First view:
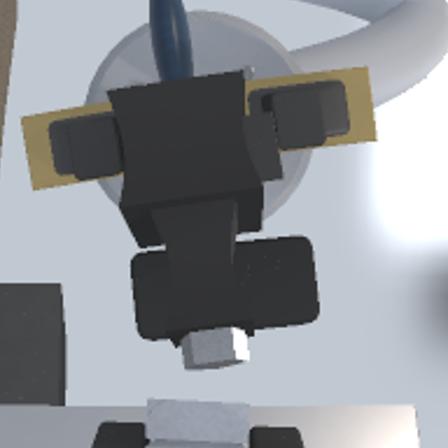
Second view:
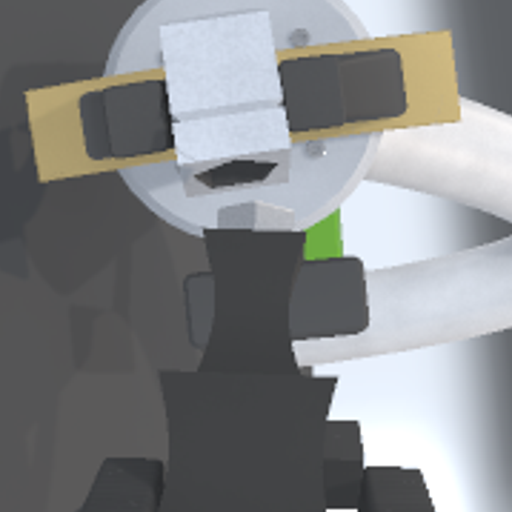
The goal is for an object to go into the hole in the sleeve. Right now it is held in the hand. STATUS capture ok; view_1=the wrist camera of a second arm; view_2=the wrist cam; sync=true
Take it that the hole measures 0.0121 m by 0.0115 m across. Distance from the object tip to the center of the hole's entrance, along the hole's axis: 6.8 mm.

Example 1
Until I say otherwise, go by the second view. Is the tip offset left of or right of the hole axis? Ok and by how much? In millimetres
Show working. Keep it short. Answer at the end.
Tip at [256, 212], hole at [236, 173]
Gap along the axis ≈ 6.8 mm
Pushed straight in, it lands at [249, 170]
Its miss has a component of 14.1 px right
Scale that way ≈ 6.6 px/mm
Offset = 14.1 / 6.6 = 2.1 mm
Answer: Right, 2.1 mm
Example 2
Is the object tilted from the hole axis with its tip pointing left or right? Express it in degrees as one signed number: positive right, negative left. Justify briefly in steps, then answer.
Tip at [256, 212]
30 mm back along its center line: [248, 412]
If it were straight, that would be at [288, 410]
The difference has a component of 39.2 px left
At about 6.91 px/mm, that's 39.2 / 6.91 = 5.7 mm
Its rear end leans asin(5.7 / 30) = 11° that way, so its tip points right
Answer: 11
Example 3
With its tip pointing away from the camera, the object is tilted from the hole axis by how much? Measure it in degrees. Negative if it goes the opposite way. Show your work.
If it were straight, the object would be seen about 75° from end-on
It's seen about 73° from end-on
Its rear end leans 75 - 73 = 2° toward the camera, so its tip points away from the camera
Answer: 2
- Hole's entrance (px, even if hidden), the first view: [201, 403]
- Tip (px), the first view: [216, 364]
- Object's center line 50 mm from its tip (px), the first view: [179, 101]
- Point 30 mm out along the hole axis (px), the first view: [211, 232]
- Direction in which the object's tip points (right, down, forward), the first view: [0.14, 0.98, -0.15]
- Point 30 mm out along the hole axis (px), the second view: [266, 367]
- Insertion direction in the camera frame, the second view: [-0.16, -0.98, 0.10]
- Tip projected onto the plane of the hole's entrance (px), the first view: [214, 404]
